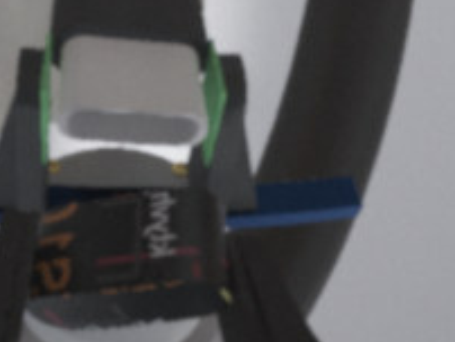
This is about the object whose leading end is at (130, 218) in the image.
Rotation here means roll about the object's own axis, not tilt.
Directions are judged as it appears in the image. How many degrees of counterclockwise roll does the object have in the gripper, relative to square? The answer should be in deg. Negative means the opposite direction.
+29.9
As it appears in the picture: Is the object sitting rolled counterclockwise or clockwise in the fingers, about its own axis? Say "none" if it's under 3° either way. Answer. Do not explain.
counterclockwise
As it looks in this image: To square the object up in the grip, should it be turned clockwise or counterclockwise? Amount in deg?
clockwise, 29.9°
